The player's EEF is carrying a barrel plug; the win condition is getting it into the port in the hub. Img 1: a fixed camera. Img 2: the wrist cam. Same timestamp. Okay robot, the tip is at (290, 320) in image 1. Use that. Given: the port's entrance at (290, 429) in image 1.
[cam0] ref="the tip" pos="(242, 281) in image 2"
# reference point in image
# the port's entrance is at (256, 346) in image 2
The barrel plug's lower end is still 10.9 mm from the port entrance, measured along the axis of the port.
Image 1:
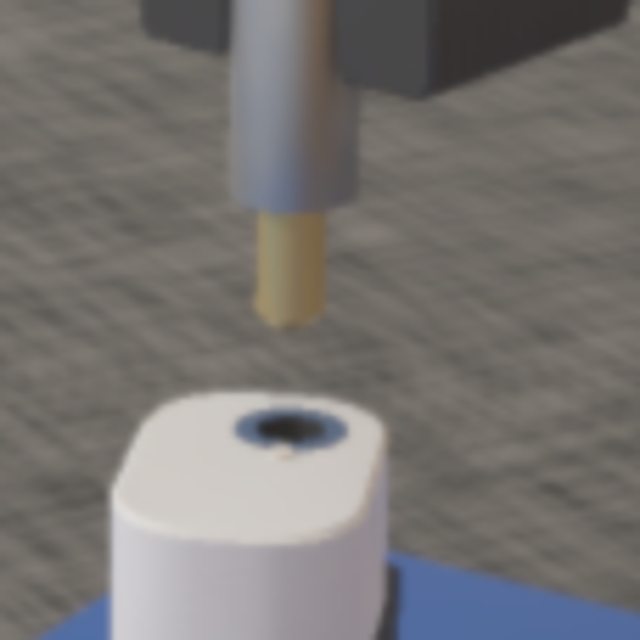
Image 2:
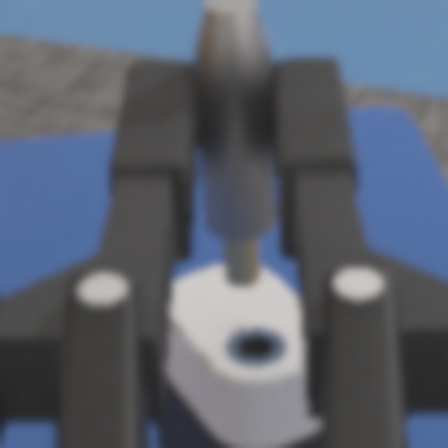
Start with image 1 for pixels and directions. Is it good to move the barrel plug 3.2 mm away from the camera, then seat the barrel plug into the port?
Yes. It's already straight, so go ahead.
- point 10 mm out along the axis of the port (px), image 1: (292, 316)
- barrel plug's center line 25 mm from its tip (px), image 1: (296, 25)
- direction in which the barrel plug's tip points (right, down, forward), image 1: [0.03, 0.94, 0.33]
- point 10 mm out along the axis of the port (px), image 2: (254, 296)
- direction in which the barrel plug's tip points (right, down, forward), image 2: [0.03, 0.88, 0.46]
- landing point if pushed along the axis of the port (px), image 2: (244, 336)
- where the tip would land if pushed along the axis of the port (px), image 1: (288, 444)

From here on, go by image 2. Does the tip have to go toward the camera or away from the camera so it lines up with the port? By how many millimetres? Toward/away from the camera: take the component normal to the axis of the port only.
toward, 2.6 mm

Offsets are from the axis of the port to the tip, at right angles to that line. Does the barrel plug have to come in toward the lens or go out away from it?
in
